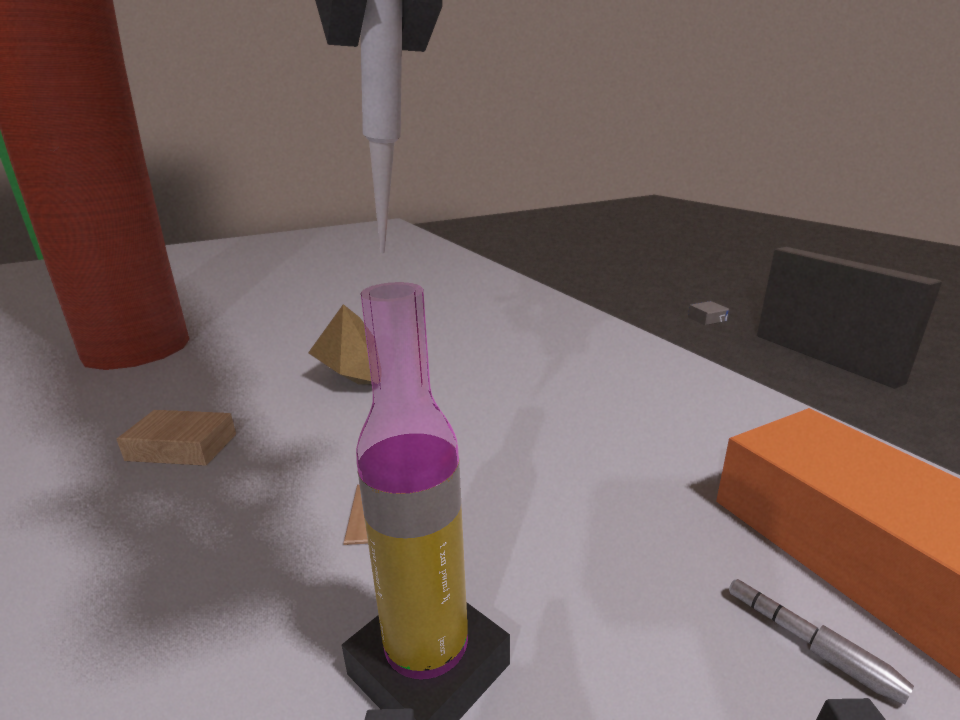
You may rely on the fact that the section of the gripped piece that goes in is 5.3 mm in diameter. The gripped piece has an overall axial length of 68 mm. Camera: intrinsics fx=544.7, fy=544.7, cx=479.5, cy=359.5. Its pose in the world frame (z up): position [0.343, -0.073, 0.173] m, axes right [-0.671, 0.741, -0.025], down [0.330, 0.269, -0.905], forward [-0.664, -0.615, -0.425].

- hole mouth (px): (392, 291)
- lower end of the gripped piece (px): (382, 252)
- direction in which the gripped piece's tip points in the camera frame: [-0.09, 0.83, 0.55]
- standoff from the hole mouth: 8.5 mm
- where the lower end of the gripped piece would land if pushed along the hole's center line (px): (386, 287)
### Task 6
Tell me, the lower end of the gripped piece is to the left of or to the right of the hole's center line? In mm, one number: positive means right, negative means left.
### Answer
-1.3
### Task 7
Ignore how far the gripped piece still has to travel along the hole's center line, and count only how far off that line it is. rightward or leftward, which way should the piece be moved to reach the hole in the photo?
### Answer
rightward
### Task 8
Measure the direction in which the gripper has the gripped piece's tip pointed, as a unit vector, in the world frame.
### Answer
[-0.03, -0.18, -0.98]
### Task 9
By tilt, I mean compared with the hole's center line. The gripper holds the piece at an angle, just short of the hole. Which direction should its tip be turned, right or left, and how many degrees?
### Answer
Right, 5.2 degrees
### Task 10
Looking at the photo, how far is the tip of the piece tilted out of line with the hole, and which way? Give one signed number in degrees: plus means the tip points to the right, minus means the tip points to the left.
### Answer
-5.2°
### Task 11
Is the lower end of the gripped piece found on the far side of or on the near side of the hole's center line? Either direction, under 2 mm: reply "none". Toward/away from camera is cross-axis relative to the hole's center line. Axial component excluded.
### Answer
far side
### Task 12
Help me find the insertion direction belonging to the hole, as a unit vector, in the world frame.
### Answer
[0.00, 0.00, -1.00]
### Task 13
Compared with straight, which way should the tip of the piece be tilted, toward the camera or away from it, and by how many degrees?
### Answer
Toward the camera, 9.3°
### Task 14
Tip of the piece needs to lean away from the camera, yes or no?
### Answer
No
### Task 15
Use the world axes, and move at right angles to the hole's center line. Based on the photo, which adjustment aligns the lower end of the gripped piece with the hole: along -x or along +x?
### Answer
+x
